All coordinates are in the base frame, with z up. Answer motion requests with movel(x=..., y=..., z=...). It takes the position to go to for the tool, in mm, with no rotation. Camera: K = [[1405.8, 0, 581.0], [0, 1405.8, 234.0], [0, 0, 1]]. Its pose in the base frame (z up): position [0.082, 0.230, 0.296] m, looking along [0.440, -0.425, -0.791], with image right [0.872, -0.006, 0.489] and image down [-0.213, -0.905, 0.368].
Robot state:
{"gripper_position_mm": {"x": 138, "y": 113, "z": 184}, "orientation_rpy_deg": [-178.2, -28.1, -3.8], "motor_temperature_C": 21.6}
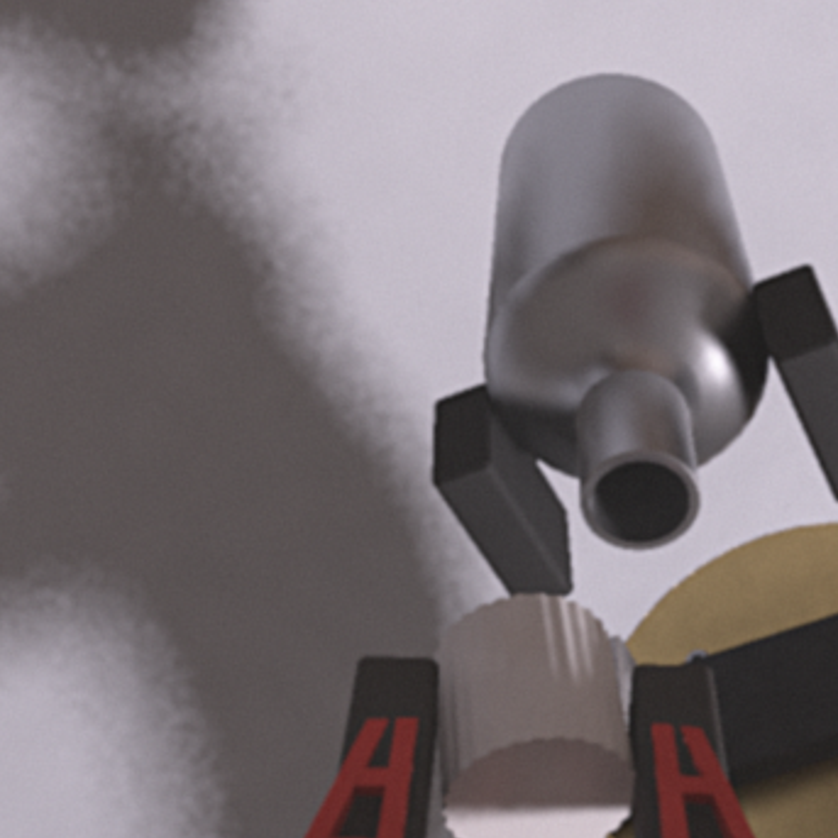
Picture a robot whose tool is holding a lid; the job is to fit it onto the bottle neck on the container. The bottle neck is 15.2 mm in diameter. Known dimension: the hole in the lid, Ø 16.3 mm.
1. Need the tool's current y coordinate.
113 mm

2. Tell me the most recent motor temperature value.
21.6 C

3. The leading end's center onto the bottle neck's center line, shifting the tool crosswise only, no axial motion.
movel(x=151, y=126, z=191)
